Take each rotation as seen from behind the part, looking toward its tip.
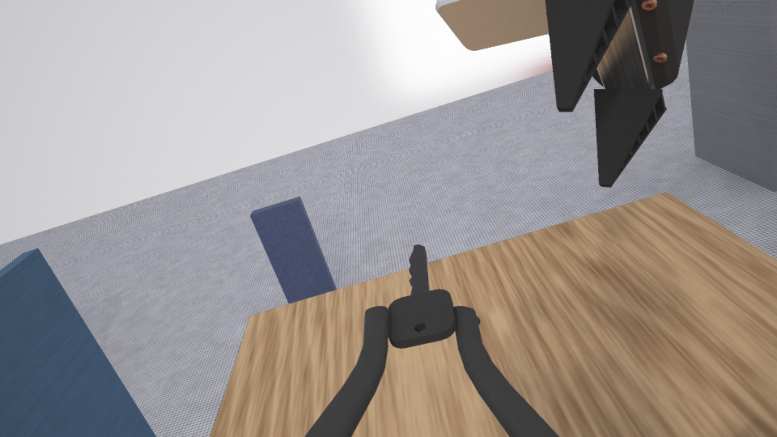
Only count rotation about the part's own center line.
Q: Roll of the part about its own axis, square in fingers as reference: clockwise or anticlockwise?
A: Anticlockwise
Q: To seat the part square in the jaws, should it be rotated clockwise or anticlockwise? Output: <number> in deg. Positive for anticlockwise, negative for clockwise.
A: -17
